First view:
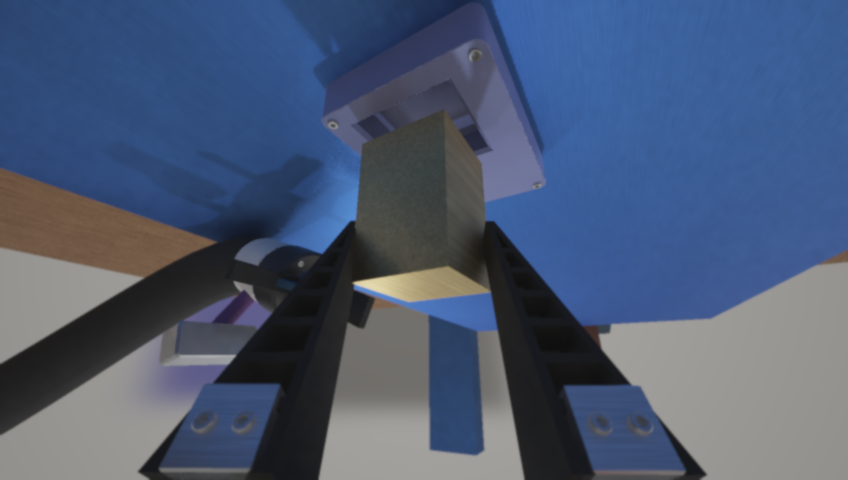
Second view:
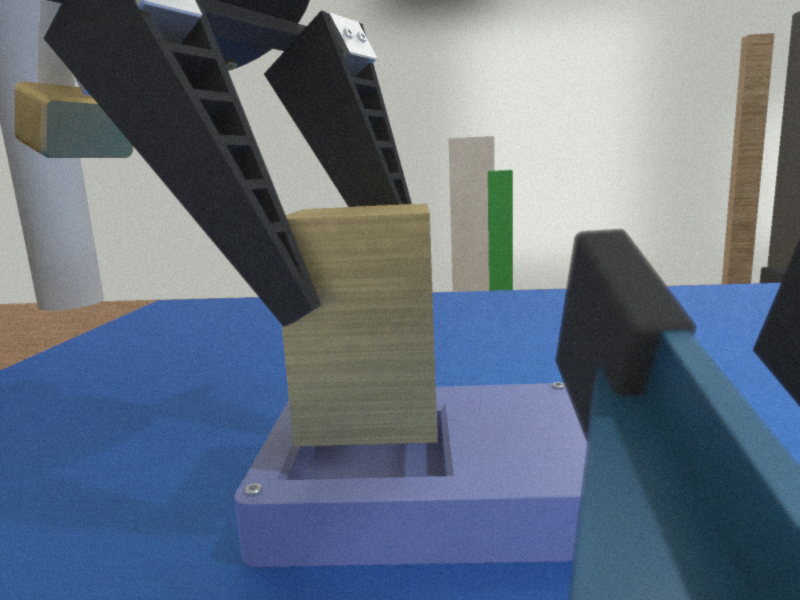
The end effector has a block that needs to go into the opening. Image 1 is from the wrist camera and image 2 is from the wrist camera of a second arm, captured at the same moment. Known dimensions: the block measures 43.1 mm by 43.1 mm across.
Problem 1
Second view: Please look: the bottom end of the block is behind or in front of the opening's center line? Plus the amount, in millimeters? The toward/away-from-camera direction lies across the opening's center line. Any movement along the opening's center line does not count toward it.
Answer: 1 mm in front
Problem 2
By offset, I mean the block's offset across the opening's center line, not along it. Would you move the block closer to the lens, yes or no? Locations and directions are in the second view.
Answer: No
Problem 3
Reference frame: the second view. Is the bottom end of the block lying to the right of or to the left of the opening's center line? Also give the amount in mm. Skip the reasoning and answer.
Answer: 0 mm
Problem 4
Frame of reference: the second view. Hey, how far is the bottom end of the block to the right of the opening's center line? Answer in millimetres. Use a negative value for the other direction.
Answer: 0
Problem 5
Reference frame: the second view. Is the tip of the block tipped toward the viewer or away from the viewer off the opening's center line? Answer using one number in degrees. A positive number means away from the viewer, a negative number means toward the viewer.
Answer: 0.1
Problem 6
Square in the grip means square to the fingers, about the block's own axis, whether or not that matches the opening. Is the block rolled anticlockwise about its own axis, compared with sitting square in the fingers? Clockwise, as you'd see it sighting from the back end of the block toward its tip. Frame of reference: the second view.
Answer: Yes
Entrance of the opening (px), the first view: (425, 138)
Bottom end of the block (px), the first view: (424, 153)
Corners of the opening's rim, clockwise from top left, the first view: (356, 126), (448, 83), (488, 149), (410, 175)
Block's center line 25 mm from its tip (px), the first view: (424, 198)
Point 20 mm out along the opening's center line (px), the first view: (425, 172)
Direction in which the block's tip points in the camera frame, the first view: [0.00, -0.93, 0.37]
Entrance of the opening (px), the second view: (371, 437)
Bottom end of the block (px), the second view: (371, 414)
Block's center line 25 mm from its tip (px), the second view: (366, 342)
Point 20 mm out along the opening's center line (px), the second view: (368, 381)
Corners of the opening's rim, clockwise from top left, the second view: (313, 409), (440, 405), (446, 472), (284, 476)
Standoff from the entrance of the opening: 9 mm
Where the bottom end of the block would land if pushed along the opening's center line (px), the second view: (372, 438)
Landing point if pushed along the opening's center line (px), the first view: (424, 139)
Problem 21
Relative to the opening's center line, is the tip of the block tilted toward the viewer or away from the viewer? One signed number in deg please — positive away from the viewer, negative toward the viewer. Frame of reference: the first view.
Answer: 0.0
